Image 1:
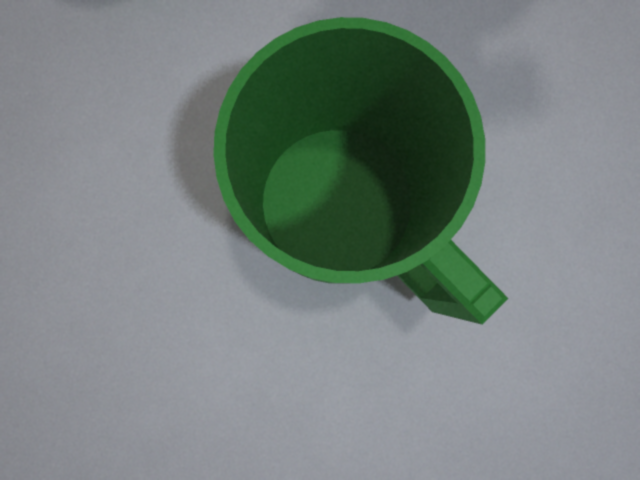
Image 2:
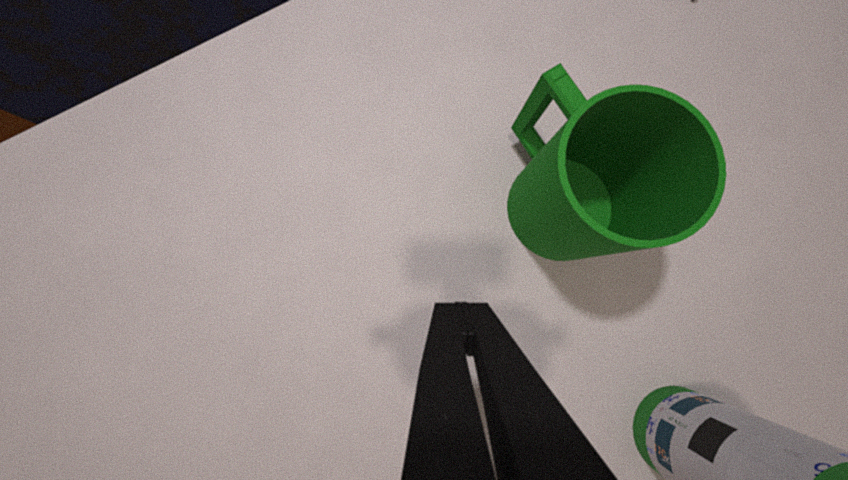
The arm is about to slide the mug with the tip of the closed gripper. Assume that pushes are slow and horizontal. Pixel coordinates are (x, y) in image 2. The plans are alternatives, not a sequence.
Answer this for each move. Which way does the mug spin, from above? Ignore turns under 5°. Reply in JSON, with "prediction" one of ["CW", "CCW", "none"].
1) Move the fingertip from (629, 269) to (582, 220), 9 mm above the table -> {"prediction": "none"}
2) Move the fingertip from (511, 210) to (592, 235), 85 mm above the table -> {"prediction": "CCW"}
